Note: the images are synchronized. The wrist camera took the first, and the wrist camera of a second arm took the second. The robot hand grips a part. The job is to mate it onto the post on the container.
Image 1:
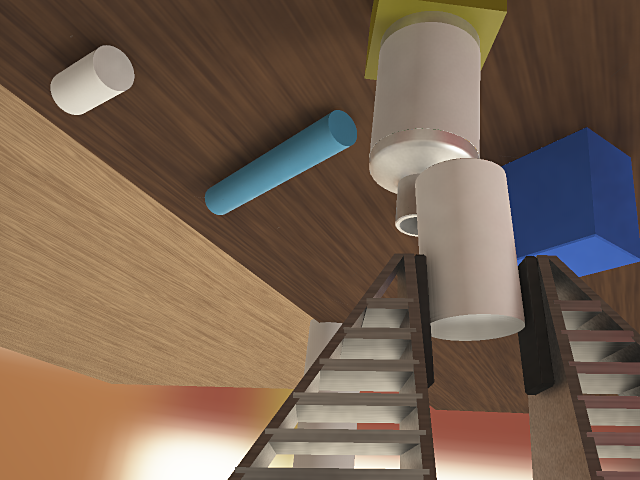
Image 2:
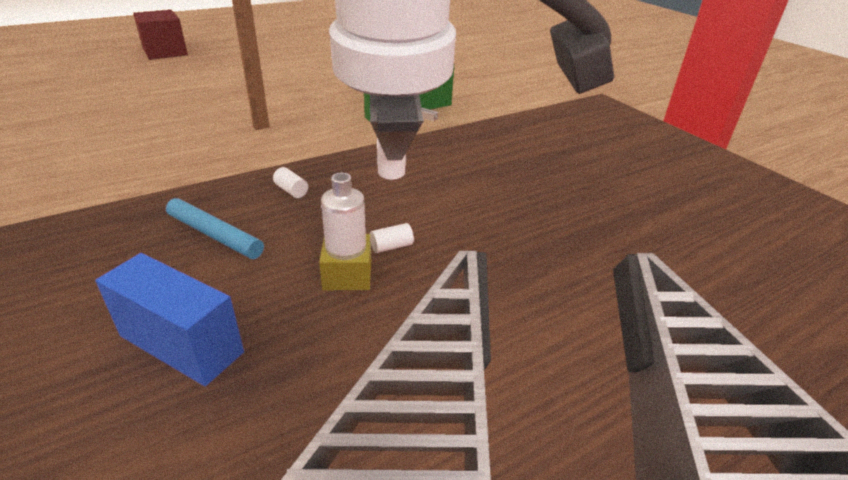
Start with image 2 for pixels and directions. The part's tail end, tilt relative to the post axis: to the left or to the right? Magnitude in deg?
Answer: Left, 1°
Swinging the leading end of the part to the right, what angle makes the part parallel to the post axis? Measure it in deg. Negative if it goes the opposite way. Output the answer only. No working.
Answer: -1
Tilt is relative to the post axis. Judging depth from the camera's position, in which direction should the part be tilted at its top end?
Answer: Away from the camera's position
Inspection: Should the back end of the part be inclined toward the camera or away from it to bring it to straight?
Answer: The back end should be inclined 6° away from the camera.
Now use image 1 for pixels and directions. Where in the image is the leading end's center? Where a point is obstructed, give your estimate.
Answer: [459, 180]
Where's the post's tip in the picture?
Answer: [420, 226]
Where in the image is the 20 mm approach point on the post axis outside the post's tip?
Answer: [416, 302]
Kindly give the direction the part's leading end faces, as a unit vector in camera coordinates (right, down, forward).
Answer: [0.01, -0.92, 0.40]
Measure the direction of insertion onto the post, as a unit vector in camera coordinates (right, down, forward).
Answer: [0.11, -0.90, 0.41]
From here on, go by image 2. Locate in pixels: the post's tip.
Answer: [341, 177]
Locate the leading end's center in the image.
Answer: [391, 171]
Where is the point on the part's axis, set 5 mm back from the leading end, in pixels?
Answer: [391, 165]
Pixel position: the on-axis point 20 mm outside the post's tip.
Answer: [339, 149]
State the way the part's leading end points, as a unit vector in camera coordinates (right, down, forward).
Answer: [-0.03, 0.74, 0.68]
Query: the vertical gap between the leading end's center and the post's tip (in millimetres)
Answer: 5.2 mm
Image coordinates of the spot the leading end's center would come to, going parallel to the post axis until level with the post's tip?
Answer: [391, 178]
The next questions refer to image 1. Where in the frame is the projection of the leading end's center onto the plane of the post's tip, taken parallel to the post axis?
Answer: [460, 157]
